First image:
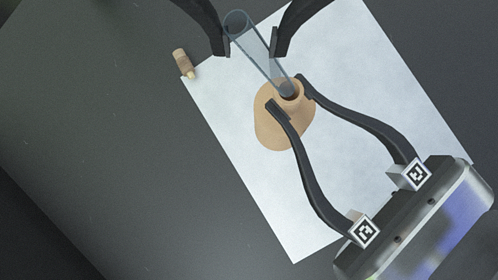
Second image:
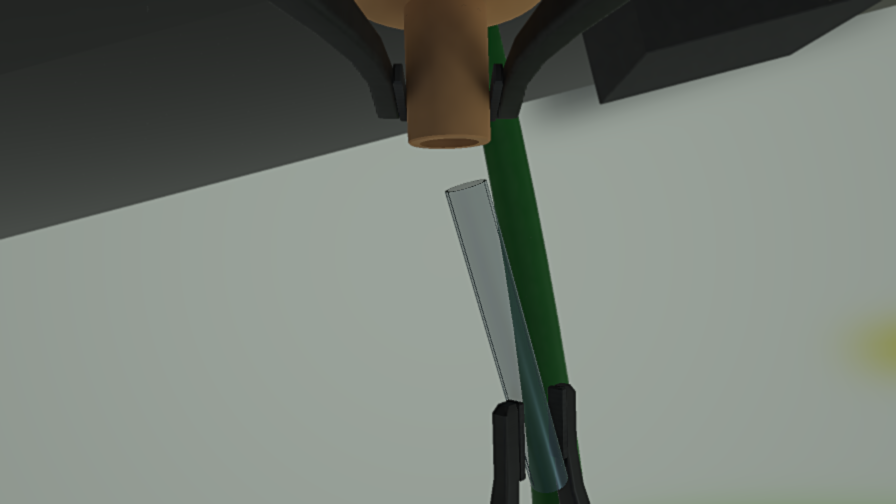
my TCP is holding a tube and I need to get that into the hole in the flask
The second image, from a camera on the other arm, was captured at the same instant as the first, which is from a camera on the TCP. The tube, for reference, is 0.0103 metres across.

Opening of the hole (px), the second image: (449, 143)
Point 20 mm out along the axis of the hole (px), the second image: (451, 227)
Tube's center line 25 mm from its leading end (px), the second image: (493, 282)
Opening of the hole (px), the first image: (289, 90)

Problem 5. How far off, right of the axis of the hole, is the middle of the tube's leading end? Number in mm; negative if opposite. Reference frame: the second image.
3.5
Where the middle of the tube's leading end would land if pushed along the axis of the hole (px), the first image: (285, 94)
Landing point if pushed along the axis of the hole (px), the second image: (464, 142)
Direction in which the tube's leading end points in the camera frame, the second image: [-0.28, -0.93, -0.23]

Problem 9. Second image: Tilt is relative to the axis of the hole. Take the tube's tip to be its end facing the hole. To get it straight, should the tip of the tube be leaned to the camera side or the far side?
Lean it 12° to the far side.
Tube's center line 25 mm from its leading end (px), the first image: (276, 75)
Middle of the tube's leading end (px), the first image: (286, 88)
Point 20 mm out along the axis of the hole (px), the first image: (292, 79)
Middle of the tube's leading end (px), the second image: (465, 185)

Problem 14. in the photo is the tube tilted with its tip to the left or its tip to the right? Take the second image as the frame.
left
